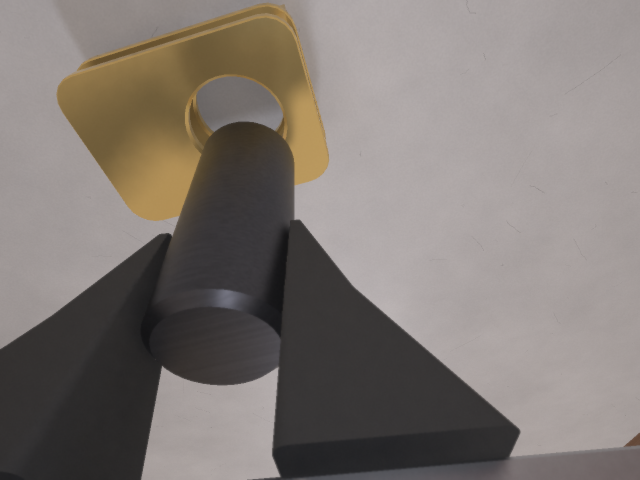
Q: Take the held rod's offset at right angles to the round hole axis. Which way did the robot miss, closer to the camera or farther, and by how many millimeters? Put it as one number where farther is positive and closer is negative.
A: +6 mm
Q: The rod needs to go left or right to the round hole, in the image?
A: Left
